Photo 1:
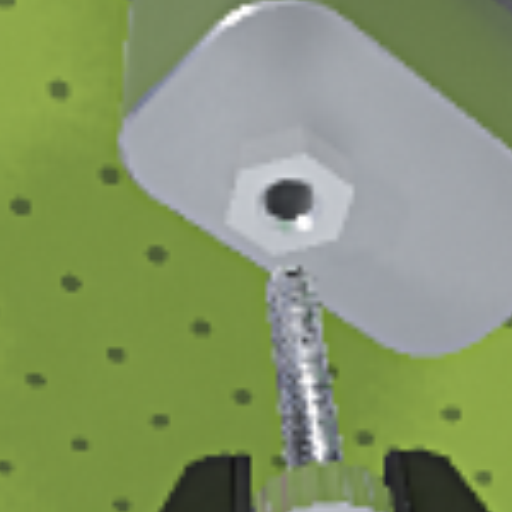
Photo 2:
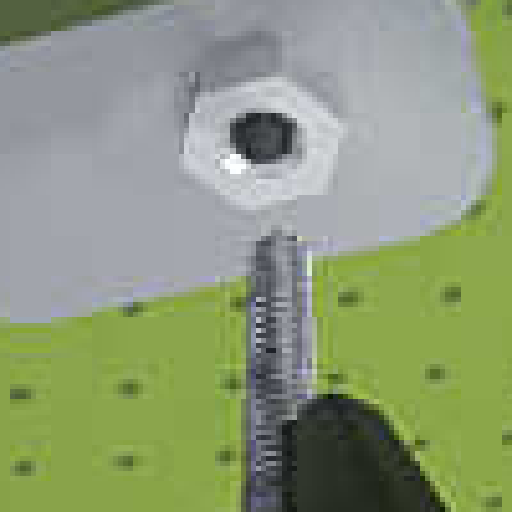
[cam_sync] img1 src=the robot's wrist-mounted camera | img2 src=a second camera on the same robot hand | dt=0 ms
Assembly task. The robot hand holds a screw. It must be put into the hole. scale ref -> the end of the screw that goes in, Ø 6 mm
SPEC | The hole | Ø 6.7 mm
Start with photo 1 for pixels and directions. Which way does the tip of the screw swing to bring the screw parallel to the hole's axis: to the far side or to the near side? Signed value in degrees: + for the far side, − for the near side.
-1
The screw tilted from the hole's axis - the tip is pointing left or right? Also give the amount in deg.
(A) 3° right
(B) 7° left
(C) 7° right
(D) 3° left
D
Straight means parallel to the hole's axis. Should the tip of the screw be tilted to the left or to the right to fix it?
The tip should be tilted to the right.
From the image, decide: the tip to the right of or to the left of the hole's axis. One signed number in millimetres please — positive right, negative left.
-0.6
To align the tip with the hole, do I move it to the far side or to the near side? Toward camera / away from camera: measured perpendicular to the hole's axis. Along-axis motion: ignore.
far side
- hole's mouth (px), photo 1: (289, 206)
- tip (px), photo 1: (289, 282)
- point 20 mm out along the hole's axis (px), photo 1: (297, 315)
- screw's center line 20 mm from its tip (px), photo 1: (307, 407)
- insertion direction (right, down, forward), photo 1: [-0.06, -0.64, 0.76]
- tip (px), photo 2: (279, 252)
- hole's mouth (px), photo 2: (262, 145)
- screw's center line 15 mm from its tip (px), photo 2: (279, 378)
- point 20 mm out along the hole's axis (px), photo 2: (261, 281)
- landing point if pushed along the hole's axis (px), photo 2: (278, 146)
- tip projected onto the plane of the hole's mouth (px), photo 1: (283, 197)
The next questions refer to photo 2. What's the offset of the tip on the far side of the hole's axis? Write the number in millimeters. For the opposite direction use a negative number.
0.1
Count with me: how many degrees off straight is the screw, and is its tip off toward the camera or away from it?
3 degrees, toward the camera.
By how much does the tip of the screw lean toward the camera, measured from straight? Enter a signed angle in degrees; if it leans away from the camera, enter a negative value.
3°
